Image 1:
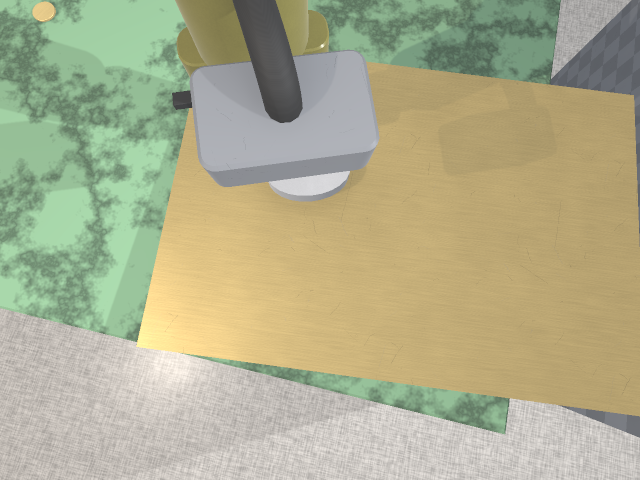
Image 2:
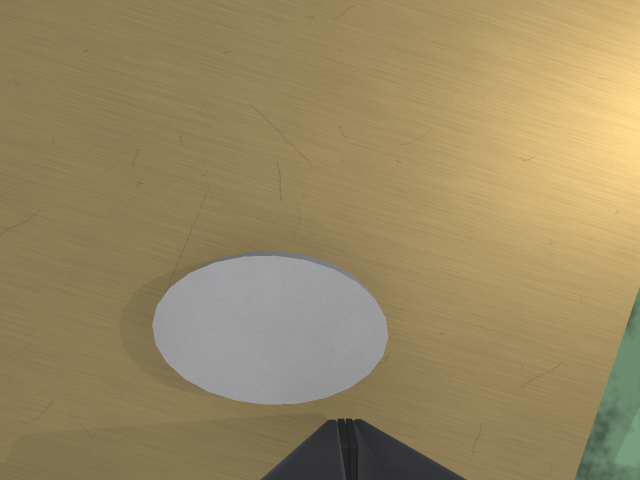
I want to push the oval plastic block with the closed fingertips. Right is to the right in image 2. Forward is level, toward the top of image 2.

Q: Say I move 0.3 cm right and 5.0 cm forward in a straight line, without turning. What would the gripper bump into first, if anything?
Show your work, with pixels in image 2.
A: Path of the gripper's tip: (344, 437) to (356, 273)
Height above the table: 1.0 cm to 1.0 cm
After 0.9 cm, a finger hits the oval plastic block at (327, 395).
Answer: The oval plastic block
